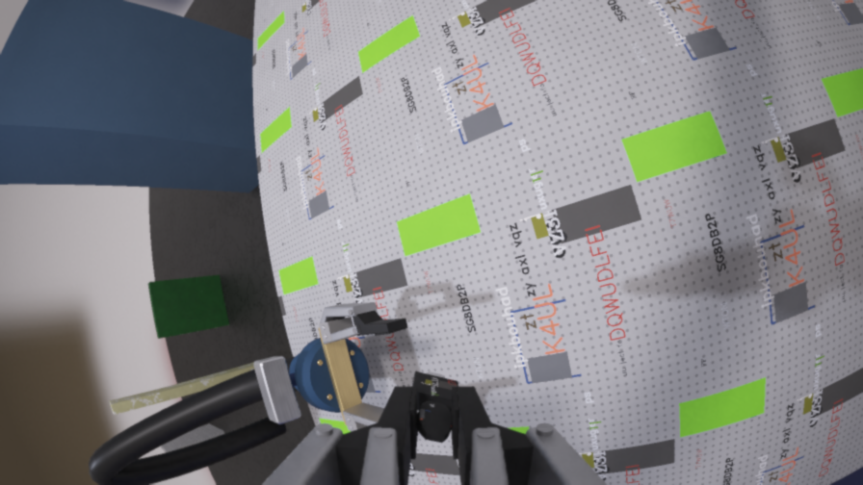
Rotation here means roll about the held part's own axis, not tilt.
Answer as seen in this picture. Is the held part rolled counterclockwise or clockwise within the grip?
Clockwise
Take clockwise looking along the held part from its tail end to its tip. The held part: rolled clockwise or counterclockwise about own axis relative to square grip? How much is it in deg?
Clockwise, 15°
